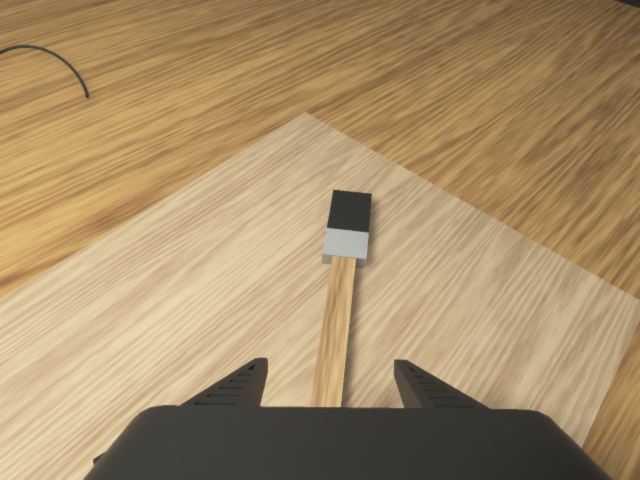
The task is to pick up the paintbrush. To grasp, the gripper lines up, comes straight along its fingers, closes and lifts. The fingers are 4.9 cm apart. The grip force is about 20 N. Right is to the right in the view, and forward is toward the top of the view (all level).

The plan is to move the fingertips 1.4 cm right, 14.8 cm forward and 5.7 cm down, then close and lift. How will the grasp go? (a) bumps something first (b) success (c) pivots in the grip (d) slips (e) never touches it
e

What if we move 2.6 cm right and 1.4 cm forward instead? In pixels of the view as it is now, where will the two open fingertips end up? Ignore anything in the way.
[334, 331] and [453, 332]
